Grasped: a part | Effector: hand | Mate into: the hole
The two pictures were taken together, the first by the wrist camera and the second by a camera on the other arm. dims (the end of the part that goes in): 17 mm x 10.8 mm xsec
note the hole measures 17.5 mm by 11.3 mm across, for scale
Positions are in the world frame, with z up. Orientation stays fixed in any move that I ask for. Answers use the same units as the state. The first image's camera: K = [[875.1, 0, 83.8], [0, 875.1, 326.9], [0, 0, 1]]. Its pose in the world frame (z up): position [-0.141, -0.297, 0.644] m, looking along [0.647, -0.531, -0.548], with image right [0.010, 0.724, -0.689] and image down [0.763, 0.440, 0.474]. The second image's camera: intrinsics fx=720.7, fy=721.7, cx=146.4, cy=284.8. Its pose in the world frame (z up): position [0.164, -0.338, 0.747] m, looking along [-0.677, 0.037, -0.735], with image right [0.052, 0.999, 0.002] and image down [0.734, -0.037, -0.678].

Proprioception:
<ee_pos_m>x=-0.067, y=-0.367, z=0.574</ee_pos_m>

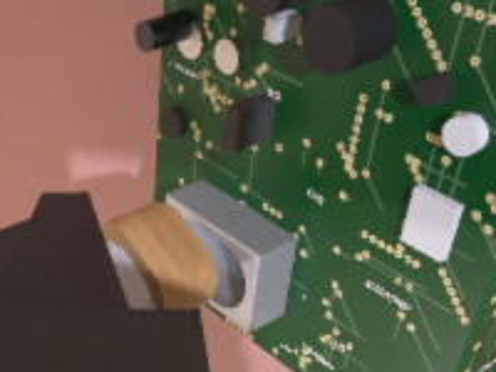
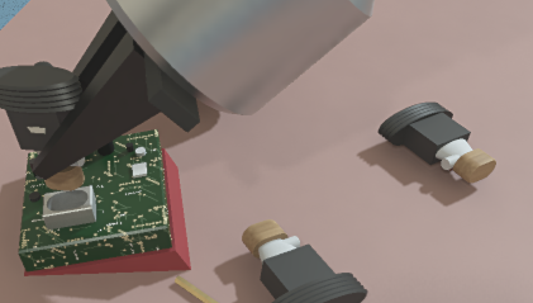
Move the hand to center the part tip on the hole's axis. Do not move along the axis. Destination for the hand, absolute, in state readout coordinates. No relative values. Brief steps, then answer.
Now at x=-0.067, y=-0.367, z=0.574
Move by x=0.005, y=-0.001, z=0.000
x: -0.067 + 0.005 = -0.062
y: -0.367 - 0.001 = -0.368
z: 0.574 + 0.000 = 0.574
Answer: x=-0.062, y=-0.368, z=0.574
